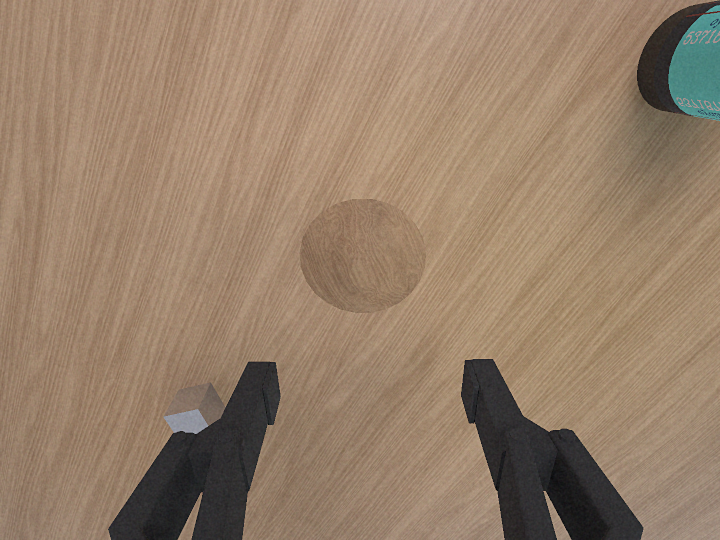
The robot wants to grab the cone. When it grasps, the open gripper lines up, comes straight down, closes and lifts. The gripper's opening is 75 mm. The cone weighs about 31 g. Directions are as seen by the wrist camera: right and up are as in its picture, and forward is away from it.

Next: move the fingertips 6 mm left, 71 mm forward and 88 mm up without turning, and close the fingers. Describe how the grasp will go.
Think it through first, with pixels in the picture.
Open fingertips: (292, 195) and (422, 193)
Their height above the table: 16 mm
Way in: clear.
Between the pads: nothing. They close 15 mm short of it.
Answer: The fingers miss it, and close on air.
